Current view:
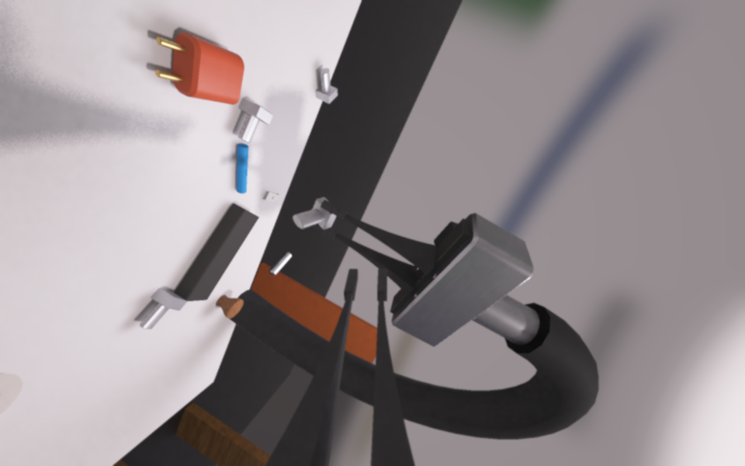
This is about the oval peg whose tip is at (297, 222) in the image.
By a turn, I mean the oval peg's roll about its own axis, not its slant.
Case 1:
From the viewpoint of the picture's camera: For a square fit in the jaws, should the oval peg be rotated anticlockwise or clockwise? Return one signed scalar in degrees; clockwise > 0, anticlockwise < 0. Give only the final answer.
-1
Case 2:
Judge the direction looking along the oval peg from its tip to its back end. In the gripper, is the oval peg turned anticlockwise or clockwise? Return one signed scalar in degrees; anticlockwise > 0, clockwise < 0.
-1
